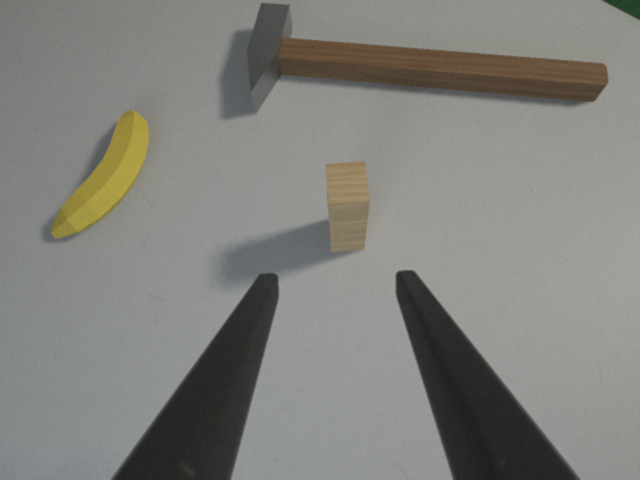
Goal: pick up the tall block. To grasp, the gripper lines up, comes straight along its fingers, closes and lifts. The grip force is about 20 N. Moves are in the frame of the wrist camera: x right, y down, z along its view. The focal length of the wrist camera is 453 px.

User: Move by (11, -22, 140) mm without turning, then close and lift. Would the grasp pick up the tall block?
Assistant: Yes.
